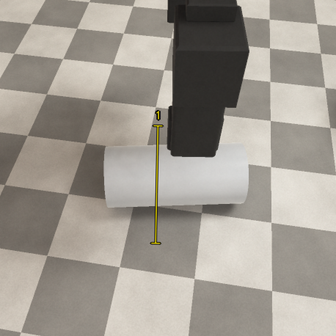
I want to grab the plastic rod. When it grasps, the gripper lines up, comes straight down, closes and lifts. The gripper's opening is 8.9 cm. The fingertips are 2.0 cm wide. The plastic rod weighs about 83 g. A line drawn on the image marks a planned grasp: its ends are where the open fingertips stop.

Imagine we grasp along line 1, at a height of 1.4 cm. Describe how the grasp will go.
It's held firmly, and lifts cleanly.
